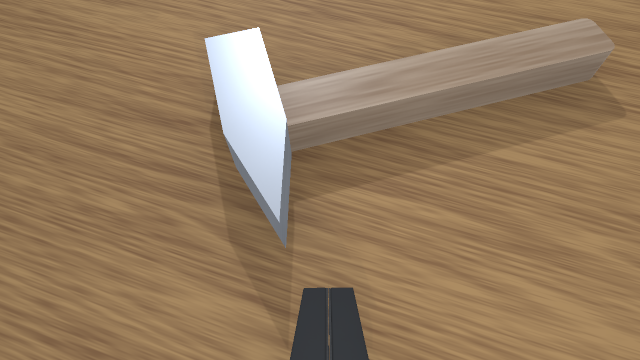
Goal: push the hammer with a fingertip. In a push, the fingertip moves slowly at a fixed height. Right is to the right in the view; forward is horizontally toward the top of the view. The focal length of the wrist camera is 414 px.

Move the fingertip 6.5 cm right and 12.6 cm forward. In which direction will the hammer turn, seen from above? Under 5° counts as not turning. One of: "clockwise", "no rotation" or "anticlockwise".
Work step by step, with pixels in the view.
The push goes from (328, 304) to (460, 36).
In the view, it goes mostly up.
The center of mass is at (271, 112).
The push's line passes right of the center of mass.
Pushing up, right of the center of mass, turns it counterclockwise.
Answer: anticlockwise

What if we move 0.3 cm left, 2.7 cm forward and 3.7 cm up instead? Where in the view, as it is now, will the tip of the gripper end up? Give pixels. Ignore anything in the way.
(317, 175)

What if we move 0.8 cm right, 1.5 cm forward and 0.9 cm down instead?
(349, 269)

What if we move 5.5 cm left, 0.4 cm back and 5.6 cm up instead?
(65, 261)

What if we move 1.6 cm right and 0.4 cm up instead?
(378, 301)

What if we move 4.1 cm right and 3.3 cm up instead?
(485, 272)
